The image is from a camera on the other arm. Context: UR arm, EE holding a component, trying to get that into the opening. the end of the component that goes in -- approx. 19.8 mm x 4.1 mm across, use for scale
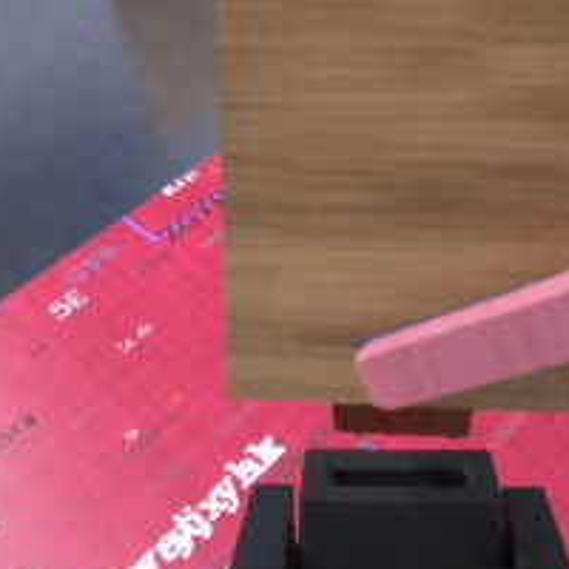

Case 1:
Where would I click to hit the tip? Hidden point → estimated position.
[401, 428]
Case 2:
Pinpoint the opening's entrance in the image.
[399, 474]
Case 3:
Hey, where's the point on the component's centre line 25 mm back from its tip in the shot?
[405, 265]
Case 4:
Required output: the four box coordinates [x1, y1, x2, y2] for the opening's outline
[331, 464, 468, 484]
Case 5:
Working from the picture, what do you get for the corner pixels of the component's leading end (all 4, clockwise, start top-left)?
[338, 419], [465, 424], [466, 438], [335, 432]
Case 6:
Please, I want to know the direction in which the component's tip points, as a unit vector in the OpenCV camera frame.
[-0.01, 0.98, 0.22]
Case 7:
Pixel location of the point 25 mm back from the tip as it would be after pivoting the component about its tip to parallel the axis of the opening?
[405, 265]
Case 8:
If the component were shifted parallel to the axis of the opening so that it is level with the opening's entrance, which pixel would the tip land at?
[399, 496]
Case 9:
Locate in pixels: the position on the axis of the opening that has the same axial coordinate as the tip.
[400, 408]
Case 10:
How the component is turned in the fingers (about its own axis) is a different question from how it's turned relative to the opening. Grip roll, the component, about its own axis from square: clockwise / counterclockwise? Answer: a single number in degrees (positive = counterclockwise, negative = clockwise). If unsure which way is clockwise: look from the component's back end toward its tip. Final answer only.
0
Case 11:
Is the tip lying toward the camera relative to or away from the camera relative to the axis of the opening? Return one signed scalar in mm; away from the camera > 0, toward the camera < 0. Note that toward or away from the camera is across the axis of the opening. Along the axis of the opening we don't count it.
-6
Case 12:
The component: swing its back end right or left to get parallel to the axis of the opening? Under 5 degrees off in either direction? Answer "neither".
neither
